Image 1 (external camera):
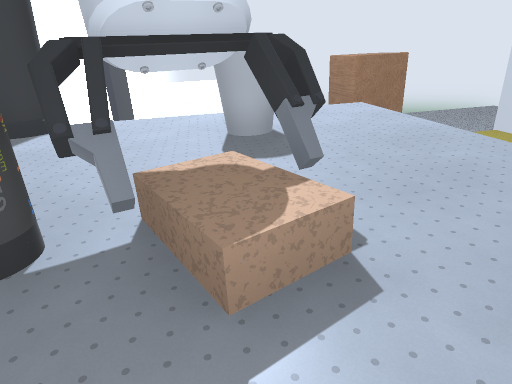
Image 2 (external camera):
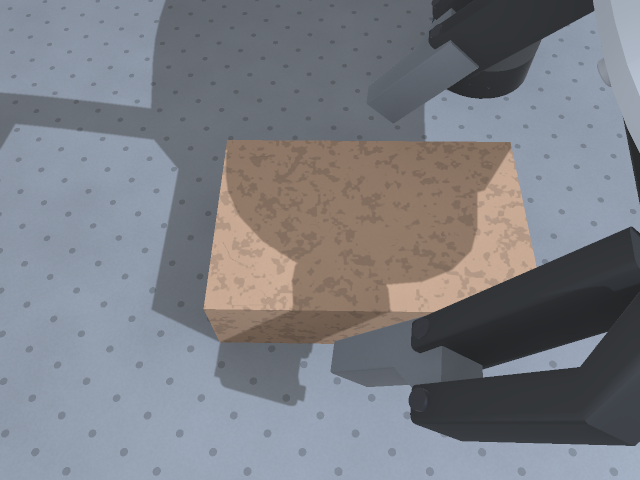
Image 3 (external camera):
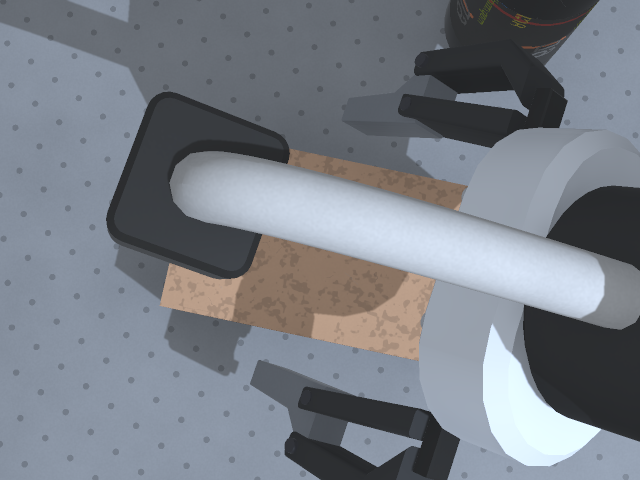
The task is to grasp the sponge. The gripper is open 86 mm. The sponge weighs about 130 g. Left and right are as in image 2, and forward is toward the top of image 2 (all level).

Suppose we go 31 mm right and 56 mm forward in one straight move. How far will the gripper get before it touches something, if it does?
About 13 mm
